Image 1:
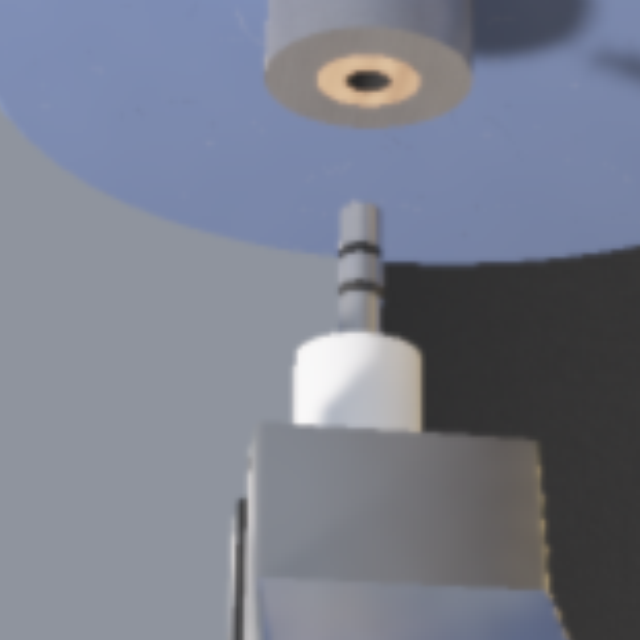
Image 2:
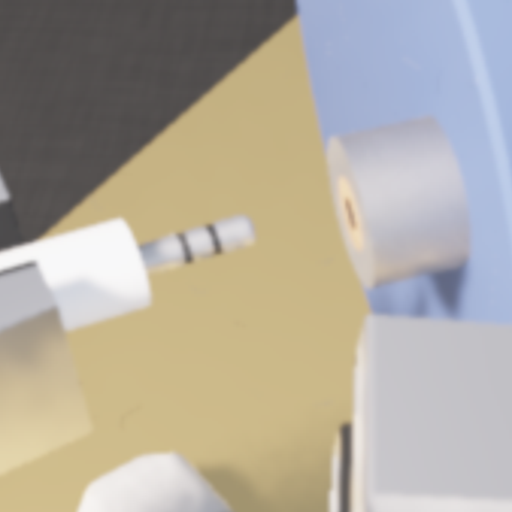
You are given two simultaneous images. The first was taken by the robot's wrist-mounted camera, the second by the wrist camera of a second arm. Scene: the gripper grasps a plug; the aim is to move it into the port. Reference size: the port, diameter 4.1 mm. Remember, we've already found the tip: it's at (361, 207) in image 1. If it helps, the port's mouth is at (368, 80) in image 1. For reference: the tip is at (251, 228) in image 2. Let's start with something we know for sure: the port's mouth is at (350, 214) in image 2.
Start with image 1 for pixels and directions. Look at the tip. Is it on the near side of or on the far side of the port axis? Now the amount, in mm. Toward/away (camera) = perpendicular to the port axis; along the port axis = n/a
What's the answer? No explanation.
1.3 mm to the far side
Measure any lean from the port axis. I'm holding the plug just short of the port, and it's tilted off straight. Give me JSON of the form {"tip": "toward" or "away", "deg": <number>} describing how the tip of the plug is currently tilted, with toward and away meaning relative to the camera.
{"tip": "away", "deg": 6}
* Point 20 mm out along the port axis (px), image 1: (363, 294)
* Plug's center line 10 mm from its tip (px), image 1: (359, 314)
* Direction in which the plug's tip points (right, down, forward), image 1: [0.00, -0.97, 0.26]
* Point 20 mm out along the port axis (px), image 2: (183, 253)
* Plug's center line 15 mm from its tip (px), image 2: (126, 265)
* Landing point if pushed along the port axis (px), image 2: (347, 205)
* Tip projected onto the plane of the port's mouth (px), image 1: (363, 88)
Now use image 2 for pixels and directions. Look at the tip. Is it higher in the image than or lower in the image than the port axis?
Higher
